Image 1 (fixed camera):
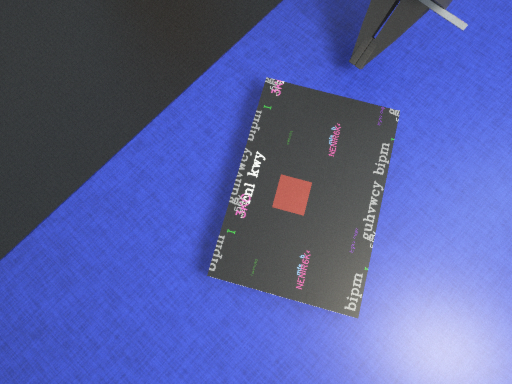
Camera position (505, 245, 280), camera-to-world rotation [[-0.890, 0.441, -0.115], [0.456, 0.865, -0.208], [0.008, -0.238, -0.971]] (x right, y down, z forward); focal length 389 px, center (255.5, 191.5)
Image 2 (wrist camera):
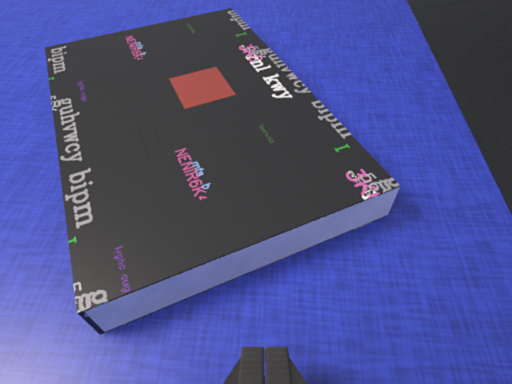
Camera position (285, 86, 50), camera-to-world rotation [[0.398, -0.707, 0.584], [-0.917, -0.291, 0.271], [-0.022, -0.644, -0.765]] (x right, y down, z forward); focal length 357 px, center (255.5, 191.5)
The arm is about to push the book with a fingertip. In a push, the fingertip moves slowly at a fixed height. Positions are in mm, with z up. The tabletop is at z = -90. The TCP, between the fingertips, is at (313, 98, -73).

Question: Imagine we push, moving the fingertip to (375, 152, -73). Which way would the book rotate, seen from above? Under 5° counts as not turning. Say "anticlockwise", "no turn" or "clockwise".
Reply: no turn
